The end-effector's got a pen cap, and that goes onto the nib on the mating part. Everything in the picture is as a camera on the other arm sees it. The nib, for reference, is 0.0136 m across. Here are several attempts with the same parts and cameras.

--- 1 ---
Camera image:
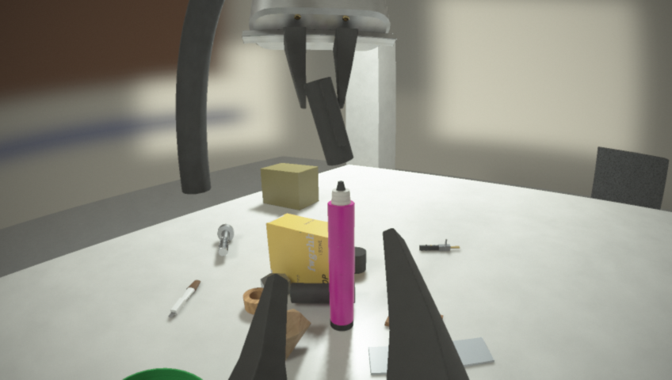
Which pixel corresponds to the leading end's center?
(340, 161)

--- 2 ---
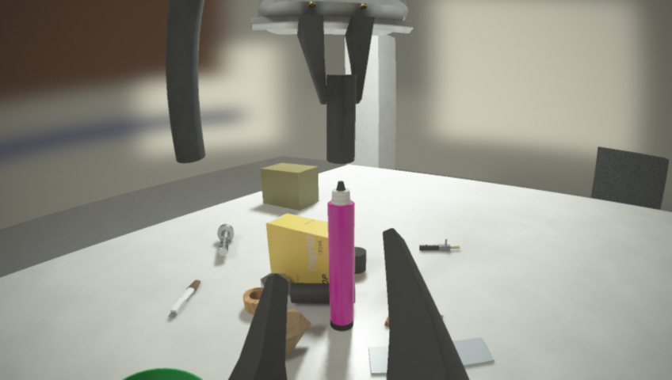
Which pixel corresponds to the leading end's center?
(340, 160)

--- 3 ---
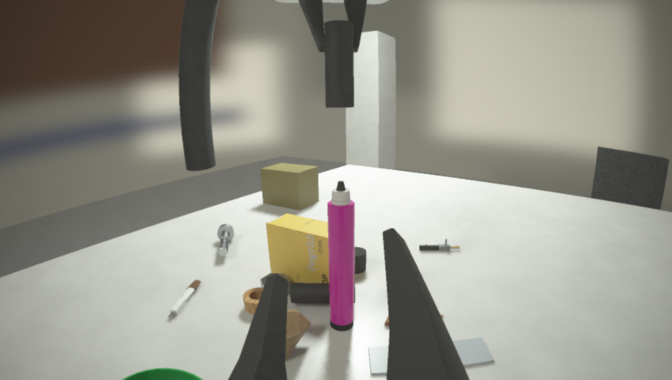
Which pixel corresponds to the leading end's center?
(339, 107)

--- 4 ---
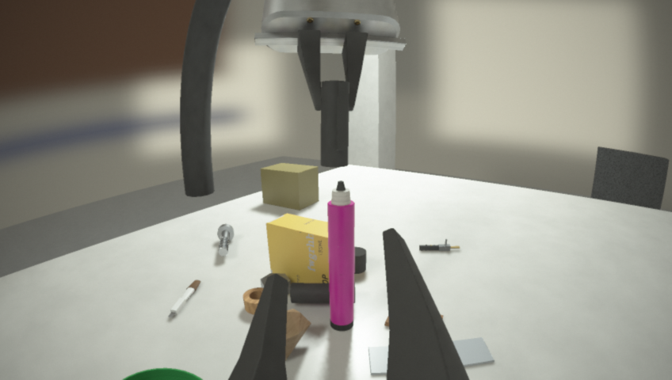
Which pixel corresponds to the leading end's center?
(334, 165)

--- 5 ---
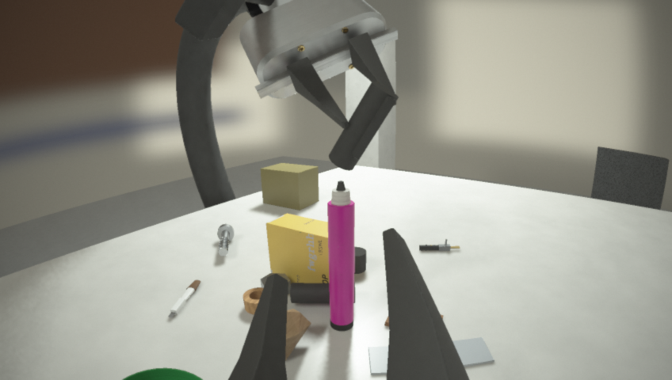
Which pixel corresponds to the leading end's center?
(341, 162)

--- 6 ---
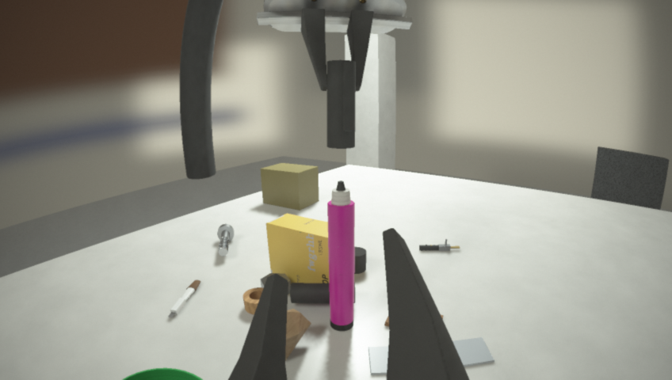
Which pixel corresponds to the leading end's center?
(340, 146)

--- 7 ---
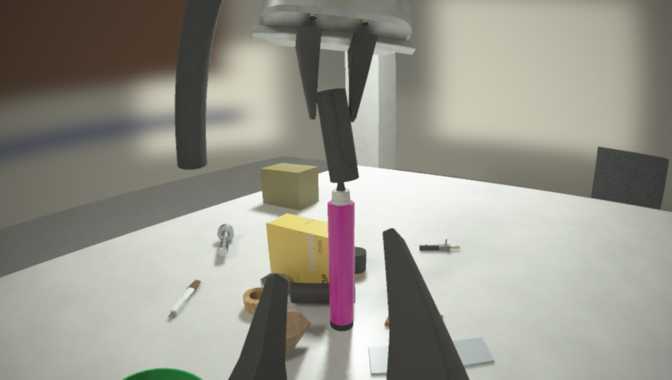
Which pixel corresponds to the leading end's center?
(344, 179)

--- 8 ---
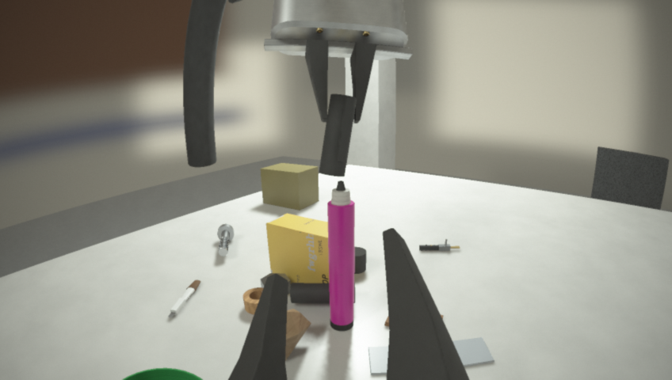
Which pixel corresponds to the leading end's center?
(331, 174)
